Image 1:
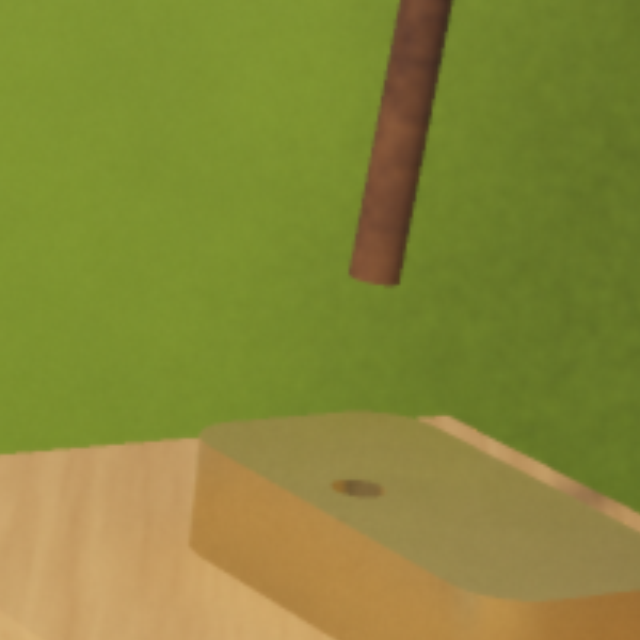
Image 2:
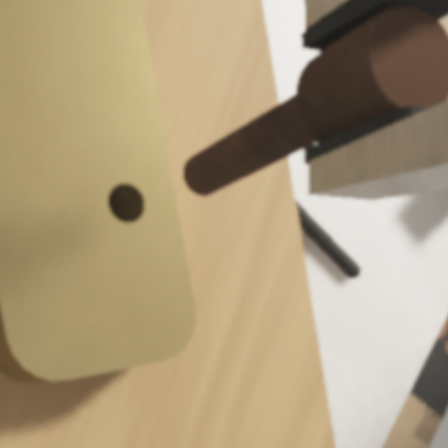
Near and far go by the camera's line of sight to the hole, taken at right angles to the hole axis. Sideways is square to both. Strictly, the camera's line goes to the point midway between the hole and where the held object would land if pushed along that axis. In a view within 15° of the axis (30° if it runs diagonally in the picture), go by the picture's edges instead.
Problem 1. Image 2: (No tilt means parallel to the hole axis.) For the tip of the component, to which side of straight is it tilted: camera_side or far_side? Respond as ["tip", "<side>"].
["tip", "far_side"]
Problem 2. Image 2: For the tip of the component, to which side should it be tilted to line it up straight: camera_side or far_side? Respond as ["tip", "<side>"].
["tip", "camera_side"]
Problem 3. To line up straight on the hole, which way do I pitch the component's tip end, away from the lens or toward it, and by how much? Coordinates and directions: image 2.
Toward the lens, 4°
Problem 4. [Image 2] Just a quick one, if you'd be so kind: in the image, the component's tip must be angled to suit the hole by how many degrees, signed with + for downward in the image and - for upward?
-2°
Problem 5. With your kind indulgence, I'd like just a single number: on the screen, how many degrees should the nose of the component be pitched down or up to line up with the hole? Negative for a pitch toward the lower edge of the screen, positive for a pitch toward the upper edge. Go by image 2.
+2°
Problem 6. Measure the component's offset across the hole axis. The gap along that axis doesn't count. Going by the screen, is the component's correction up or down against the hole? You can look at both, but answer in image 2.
The correction is up on the screen.
